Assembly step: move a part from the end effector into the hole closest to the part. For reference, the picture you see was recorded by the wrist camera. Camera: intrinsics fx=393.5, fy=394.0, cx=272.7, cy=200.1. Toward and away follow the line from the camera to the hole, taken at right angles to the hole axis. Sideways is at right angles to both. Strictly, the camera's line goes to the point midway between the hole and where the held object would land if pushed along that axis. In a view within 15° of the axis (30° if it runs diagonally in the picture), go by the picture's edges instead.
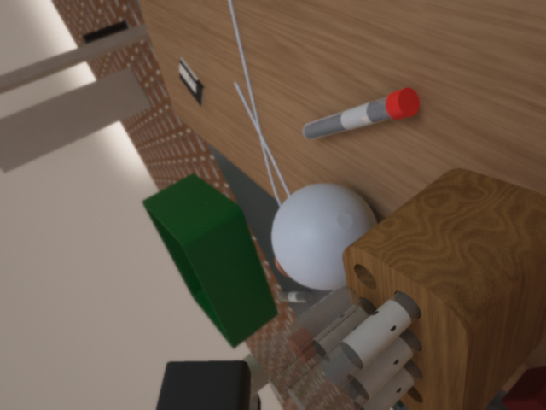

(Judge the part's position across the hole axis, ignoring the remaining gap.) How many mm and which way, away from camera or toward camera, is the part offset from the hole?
1.9 mm toward the camera.
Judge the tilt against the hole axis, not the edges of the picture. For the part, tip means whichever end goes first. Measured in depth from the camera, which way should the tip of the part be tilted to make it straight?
Toward the camera
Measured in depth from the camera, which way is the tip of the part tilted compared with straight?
Away from the camera
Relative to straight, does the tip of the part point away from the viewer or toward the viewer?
away
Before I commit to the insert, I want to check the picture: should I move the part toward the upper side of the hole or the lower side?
Move it toward the upper side in the picture.
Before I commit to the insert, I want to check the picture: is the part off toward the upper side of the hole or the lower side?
It's off toward the lower side in the picture.
